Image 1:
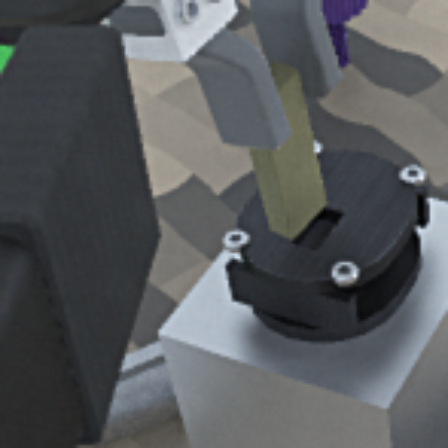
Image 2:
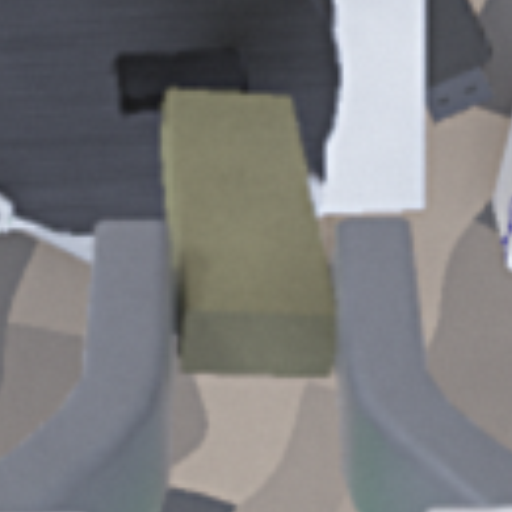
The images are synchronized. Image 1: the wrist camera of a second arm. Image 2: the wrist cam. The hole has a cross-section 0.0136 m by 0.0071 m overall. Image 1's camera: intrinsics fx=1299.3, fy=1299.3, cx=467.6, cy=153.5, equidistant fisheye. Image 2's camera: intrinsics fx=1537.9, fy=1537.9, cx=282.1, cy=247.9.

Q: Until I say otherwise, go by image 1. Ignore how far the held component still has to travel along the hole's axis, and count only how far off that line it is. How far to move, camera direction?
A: 3.5 mm away from the camera.
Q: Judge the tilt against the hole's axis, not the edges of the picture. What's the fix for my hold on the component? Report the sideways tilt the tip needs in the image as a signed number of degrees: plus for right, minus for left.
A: -4°
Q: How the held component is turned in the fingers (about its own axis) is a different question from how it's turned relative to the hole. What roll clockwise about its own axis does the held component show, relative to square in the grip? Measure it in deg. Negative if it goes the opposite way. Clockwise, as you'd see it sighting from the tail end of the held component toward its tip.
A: 7
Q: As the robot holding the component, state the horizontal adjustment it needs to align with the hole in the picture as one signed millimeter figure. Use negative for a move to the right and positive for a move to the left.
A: -3.6 mm
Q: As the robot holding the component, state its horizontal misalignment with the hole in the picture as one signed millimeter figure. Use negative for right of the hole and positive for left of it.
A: +3.6 mm
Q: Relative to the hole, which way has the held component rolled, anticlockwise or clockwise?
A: Clockwise
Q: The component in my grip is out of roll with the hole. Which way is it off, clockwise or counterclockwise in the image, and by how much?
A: Clockwise, by 10°.
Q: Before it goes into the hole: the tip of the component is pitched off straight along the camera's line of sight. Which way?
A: Away from the lens
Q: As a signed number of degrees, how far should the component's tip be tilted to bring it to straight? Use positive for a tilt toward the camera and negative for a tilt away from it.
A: +4°
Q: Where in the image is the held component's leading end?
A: (298, 215)
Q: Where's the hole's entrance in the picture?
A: (316, 226)
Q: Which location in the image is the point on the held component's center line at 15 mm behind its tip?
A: (286, 166)
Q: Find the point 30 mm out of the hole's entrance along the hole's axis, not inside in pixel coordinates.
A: (301, 121)
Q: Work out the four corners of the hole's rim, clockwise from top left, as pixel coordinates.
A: (317, 204), (344, 211), (316, 249), (288, 241)
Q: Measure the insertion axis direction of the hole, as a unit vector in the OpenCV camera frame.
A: [0.03, 0.78, 0.63]
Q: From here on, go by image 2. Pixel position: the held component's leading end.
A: (226, 121)
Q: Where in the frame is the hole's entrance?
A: (181, 83)
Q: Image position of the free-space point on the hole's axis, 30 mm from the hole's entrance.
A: (167, 235)
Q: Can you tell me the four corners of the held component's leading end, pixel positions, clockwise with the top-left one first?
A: (165, 88), (292, 96), (284, 152), (160, 145)
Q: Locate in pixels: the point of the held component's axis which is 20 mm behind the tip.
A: (241, 226)
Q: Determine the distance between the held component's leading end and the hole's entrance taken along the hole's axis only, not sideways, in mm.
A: 7.0
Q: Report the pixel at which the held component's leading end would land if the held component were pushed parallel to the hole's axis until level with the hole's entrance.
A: (227, 90)
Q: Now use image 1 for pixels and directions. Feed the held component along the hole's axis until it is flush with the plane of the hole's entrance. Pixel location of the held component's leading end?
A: (302, 238)
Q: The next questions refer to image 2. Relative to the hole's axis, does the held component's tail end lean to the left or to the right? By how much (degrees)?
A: 5° right
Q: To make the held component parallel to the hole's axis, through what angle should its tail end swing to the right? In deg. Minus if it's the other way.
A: -5
